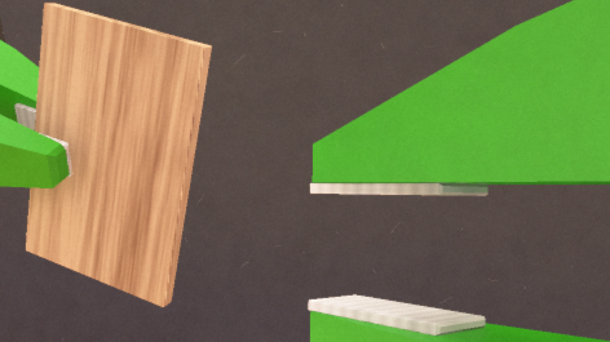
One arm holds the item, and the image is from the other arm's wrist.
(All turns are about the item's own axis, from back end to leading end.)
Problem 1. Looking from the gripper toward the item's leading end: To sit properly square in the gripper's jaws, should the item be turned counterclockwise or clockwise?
Clockwise

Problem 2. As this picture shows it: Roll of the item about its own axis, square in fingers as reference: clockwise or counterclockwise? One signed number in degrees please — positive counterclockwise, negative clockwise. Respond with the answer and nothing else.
-19.5
